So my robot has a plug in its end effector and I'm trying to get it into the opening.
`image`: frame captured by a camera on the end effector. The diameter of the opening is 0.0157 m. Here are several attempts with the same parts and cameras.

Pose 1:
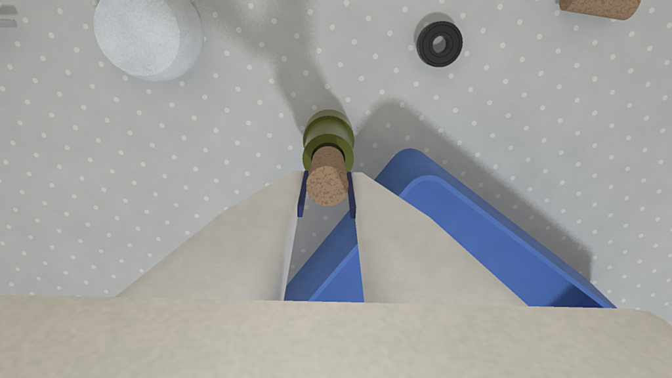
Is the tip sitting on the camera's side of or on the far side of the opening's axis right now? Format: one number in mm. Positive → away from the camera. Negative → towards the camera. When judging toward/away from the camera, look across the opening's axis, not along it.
0

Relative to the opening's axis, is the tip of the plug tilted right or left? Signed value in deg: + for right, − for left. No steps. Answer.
0.0

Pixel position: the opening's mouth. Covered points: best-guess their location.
(328, 159)

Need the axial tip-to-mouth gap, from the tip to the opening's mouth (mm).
4

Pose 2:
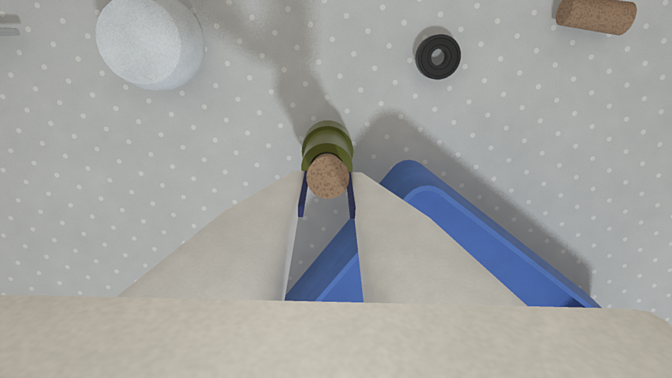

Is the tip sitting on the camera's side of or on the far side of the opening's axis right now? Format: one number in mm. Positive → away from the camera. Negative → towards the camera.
0

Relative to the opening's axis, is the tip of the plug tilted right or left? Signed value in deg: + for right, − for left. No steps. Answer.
-0.6

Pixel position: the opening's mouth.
(326, 168)

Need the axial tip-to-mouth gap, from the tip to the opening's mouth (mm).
2

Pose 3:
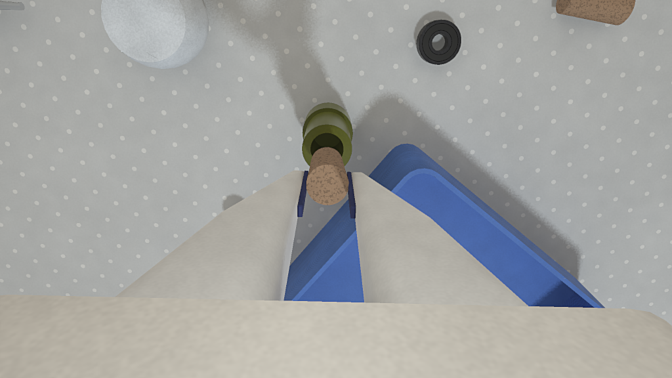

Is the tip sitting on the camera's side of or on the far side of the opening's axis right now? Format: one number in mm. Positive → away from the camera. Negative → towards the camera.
3

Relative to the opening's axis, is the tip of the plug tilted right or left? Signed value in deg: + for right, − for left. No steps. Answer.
-1.1

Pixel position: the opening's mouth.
(327, 149)

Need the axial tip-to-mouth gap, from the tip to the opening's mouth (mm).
10

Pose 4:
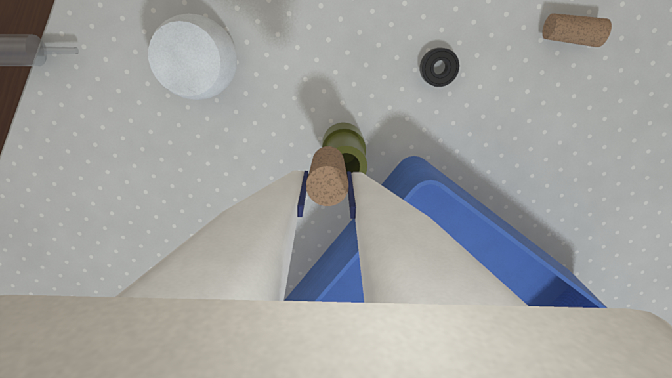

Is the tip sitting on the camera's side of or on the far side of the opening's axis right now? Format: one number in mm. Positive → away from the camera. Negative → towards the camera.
-14

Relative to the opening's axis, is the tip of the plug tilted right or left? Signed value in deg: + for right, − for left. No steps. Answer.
0.0

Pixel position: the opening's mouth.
(345, 166)

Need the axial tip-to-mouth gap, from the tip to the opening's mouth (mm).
36

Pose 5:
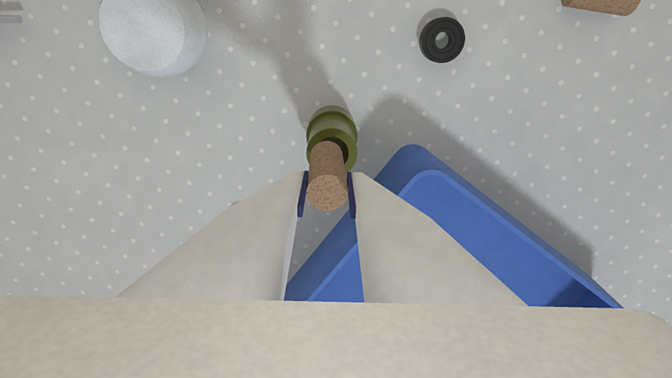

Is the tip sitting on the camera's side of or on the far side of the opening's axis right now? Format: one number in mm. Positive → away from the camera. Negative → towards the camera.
-1

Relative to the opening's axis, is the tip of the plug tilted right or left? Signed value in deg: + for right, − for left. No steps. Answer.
-1.5

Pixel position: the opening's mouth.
(331, 153)

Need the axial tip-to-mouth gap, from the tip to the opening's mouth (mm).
7
